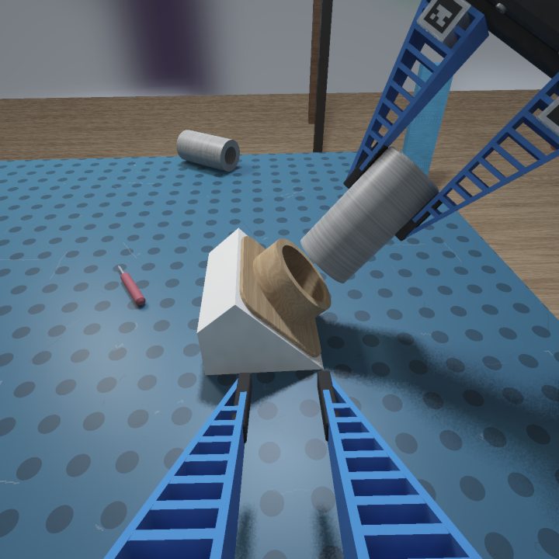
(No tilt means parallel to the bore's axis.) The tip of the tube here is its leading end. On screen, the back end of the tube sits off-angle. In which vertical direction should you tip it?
Down

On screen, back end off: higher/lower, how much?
Higher, 9°
